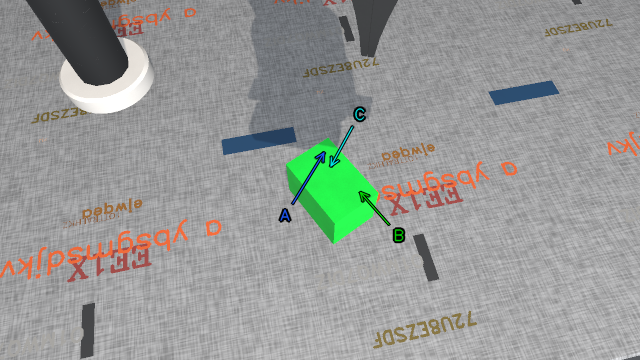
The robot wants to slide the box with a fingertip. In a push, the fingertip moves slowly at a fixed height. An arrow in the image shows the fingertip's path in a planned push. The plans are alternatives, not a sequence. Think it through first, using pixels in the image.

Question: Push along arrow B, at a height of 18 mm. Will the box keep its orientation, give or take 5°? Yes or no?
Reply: Center of mass: (330, 191)
Path: (388, 224) to (360, 192)
Looking along the push, its line passes 22 mm right of the center of mass.
Pushing on the right turns it counterclockwise.
Answer: No

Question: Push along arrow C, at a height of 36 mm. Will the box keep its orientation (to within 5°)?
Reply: Center of mass: (330, 191)
Path: (352, 126) to (331, 165)
Looking along the push, its line passes 8 mm right of the center of mass.
Pushing on the right turns it counterclockwise.
Answer: No
